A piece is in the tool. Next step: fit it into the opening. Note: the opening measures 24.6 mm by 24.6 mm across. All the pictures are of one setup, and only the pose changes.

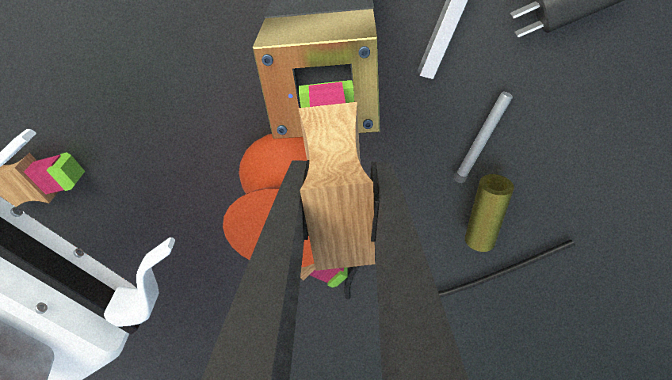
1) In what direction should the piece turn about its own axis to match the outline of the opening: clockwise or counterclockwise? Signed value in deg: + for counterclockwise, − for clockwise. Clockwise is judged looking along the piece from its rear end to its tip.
0.7

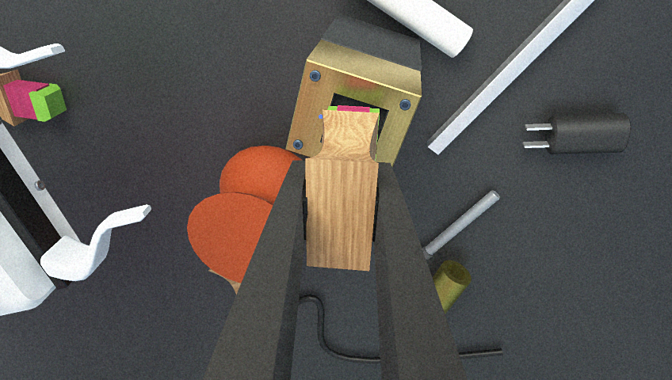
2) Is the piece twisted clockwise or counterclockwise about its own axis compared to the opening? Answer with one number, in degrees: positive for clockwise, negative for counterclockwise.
-14.1

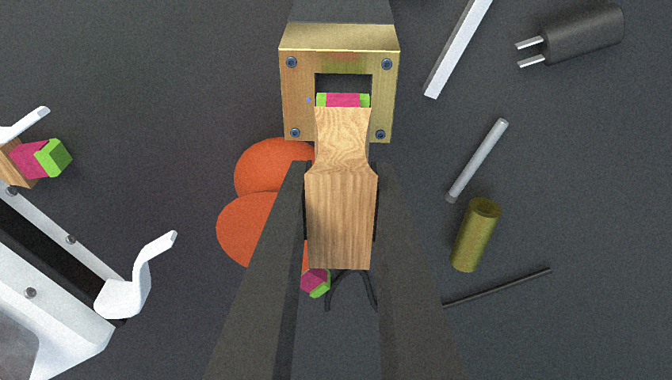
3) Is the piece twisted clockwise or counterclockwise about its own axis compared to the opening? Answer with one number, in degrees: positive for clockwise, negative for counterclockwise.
0.0

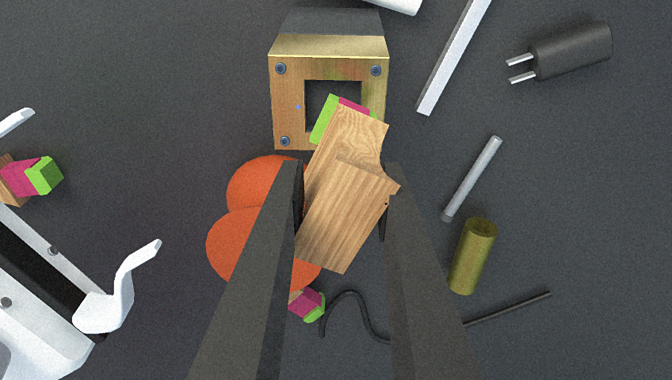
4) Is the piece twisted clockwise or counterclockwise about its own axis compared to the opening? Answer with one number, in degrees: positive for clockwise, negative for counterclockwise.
23.6
